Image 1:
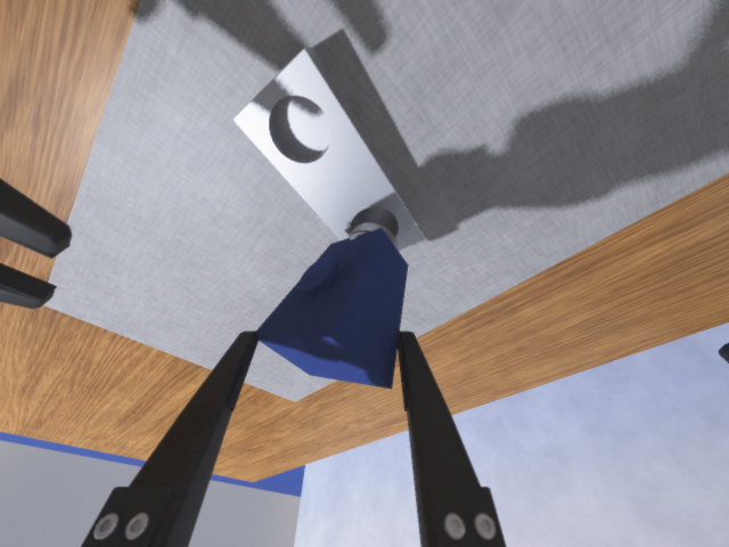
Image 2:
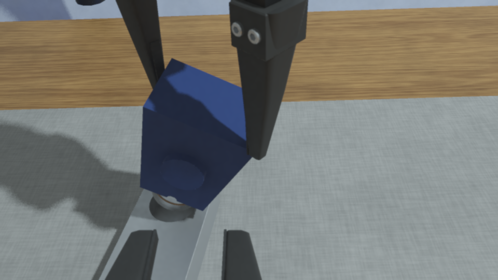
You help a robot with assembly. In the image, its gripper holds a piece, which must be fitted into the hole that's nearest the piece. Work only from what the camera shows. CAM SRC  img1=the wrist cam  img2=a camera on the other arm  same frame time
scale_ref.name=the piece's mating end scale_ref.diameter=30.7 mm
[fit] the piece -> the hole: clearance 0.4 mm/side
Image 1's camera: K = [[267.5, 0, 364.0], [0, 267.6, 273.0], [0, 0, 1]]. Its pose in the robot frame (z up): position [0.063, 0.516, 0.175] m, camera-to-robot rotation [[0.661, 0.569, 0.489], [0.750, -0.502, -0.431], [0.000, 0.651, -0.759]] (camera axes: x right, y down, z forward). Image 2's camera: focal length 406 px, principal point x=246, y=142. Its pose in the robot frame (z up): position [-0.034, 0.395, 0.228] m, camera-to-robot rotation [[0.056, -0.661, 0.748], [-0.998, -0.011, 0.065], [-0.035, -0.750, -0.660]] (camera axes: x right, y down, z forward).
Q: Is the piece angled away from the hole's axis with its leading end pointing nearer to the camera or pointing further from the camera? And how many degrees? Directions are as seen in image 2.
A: 13 degrees further

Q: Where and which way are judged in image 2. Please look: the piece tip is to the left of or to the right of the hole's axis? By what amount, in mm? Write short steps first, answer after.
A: Leading end at x=174, y=191, hole at x=173, y=202
Gap along the axis ≈ 8.7 mm
Pushed straight in, it lands at x=176, y=200
Its miss has a component of 3.9 px to the right
Scale that way ≈ 1.55 px/mm
Offset = 3.9 / 1.55 = 2.5 mm
Final answer: 2.5 mm right

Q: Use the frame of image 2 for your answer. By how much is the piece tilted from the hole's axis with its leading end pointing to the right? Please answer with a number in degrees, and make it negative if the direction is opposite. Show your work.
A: Leading end at x=174, y=191
50 mm back along its center line: x=195, y=142
If it were straight, that would be at x=161, y=132
The difference has a component of 30.2 px to the right
At about 1.8 px/mm, that's 30.2 / 1.8 = 16.8 mm
Its rear end leans asin(16.8 / 50) = 20° that way, so its leading end points to the left
Final answer: -20

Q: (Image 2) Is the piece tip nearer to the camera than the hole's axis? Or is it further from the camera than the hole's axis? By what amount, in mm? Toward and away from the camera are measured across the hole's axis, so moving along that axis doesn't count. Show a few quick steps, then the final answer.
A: Image 2: leading end at x=174, y=191, hole at x=173, y=202
Image 1: leading end at x=374, y=240, hole at x=374, y=229
Let g be the gap along the axis, d the offset away from image 2's camera, and s the offset to the right in image 2
s ≈ 2.5 mm
In image 2 it looks 6.9 mm out along the axis: 0.67 g + 0.74 d - 0.01 s = 6.9
In image 1 it looks -0.1 mm across the axis (right is positive): 0.85 d - 0.53 s = -0.1
Solving: g = 8.7 mm, d = 1.4 mm
Final answer: 1.4 mm further

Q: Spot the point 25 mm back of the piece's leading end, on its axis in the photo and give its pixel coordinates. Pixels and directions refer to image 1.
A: x=360, y=269

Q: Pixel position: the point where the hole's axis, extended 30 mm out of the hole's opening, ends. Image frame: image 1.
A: x=375, y=257

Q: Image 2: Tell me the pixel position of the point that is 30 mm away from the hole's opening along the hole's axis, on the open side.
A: x=165, y=170

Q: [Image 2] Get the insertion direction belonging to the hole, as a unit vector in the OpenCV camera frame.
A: [0.03, 0.75, 0.66]

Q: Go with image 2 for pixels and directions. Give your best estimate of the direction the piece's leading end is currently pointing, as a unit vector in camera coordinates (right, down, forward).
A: [-0.35, 0.63, 0.69]

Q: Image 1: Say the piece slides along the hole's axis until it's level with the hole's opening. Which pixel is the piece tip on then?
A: x=374, y=233

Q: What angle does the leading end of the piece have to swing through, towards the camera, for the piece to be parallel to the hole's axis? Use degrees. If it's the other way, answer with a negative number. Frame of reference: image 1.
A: -11

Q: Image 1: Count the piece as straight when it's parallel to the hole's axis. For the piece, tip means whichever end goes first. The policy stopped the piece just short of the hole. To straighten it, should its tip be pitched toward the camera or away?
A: Its tip should be pitched away from the camera.
